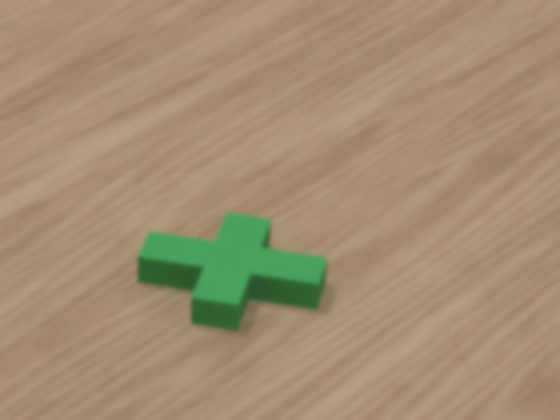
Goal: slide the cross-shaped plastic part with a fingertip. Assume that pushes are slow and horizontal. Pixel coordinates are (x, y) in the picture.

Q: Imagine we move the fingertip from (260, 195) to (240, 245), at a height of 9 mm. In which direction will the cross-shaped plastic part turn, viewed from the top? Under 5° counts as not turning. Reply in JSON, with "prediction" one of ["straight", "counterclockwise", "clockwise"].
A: {"prediction": "straight"}

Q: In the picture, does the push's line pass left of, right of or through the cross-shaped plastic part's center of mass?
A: Through it

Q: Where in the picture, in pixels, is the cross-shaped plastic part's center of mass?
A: (232, 269)
